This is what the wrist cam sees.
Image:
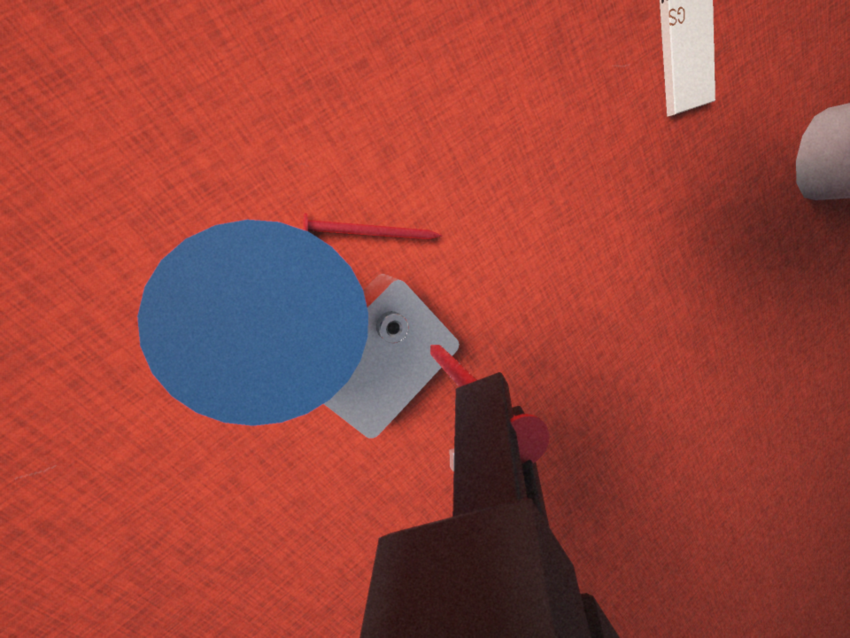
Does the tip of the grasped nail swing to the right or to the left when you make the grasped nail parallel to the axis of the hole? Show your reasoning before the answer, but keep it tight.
Tip at (431, 345)
50 mm back along its center line: (484, 400)
If it were straight, that would be at (509, 401)
The difference has a component of 24.6 px to the left
At about 3.53 px/mm, that's 24.6 / 3.53 = 7.0 mm
Its rear end leans asin(7.0 / 50) = 8° that way, so its tip points to the right
Answer: Left
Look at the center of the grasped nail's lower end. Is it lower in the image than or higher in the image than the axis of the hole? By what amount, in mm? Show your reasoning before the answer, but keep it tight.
Tip at (431, 345), hole at (394, 328)
Gap along the axis ≈ 37.1 mm
Pushed straight in, it lands at (399, 322)
Its miss has a component of 5.4 px toward the top of the picture
Scale that way ≈ 2.12 px/mm
Offset = 5.4 / 2.12 = 2.5 mm
Answer: 2.5 mm higher
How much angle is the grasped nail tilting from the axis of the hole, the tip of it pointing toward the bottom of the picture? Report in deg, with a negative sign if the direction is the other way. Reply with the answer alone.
+1
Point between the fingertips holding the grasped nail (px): (491, 401)
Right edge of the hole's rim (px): (400, 328)
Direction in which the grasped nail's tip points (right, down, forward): [-0.24, -0.20, 0.95]
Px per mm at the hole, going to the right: 2.1
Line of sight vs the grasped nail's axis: 22°
